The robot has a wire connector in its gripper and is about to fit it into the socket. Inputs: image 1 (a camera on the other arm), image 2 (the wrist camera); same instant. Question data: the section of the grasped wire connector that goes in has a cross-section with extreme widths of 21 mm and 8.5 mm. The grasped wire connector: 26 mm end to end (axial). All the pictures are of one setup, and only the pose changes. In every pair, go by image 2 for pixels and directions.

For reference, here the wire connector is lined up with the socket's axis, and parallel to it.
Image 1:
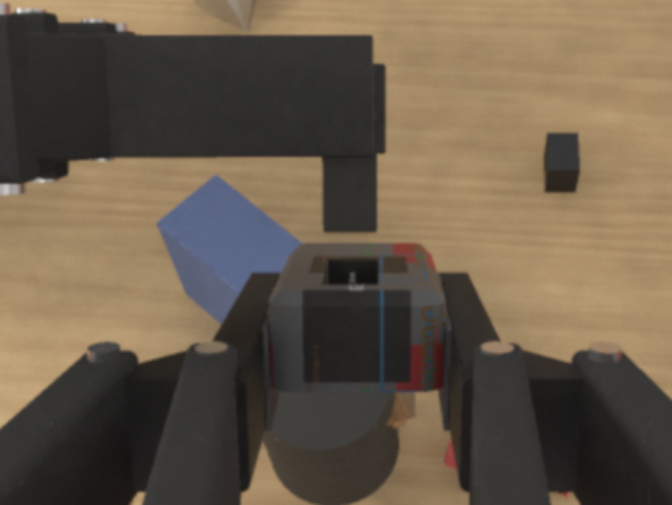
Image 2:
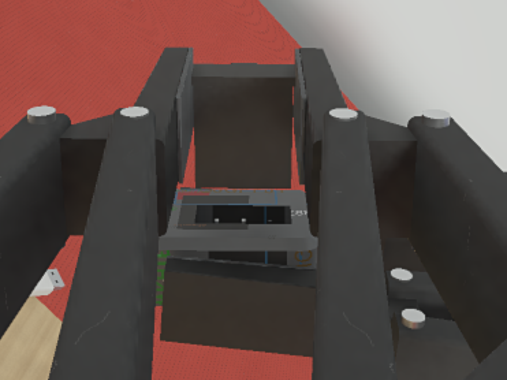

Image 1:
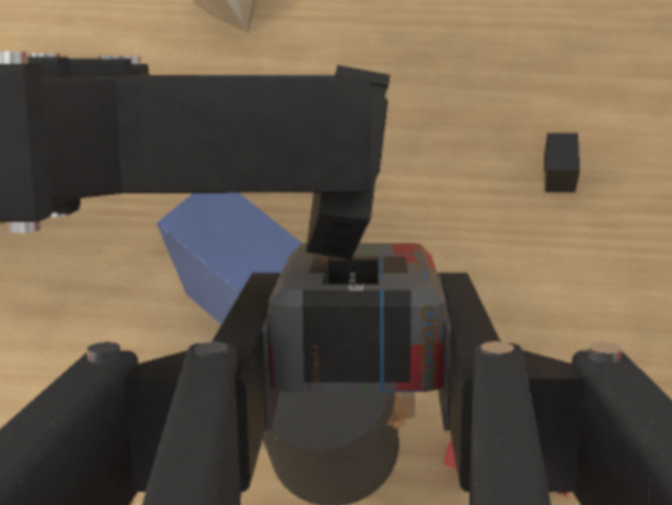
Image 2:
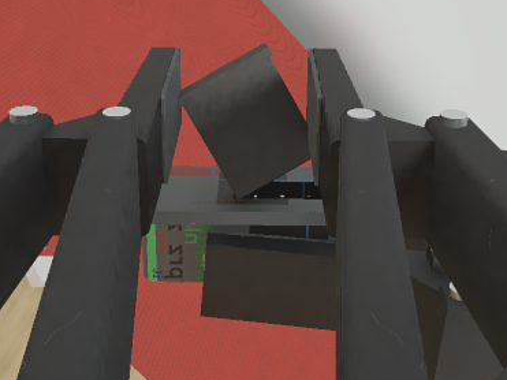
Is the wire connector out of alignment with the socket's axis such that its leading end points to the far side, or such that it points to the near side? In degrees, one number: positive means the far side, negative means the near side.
-6

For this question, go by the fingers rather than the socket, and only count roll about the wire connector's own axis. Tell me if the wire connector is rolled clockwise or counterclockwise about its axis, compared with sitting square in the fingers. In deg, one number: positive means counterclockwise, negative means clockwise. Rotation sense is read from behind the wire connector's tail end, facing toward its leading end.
6

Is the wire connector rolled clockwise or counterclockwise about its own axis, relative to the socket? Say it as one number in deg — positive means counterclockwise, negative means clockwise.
8

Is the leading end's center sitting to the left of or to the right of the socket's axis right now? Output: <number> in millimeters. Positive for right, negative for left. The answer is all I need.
-1

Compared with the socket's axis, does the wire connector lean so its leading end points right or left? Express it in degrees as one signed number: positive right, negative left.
30

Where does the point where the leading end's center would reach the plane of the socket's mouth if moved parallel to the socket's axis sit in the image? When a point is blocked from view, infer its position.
(278, 195)

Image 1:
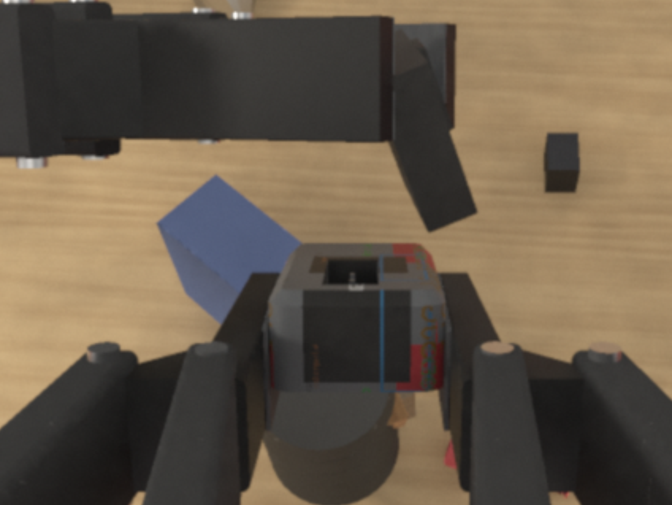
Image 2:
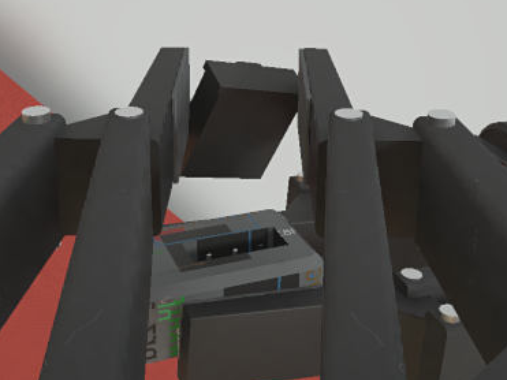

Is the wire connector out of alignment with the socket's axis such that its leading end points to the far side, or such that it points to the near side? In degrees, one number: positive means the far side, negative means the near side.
15

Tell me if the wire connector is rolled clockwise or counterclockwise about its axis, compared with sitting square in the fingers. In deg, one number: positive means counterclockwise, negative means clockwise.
25

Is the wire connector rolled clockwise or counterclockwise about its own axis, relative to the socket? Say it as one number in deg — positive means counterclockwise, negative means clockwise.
6

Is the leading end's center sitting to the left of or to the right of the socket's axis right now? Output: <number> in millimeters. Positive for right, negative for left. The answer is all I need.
-4

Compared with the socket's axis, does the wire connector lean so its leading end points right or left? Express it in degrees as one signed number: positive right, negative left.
-22

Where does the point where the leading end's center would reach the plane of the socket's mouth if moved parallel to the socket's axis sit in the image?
(215, 214)
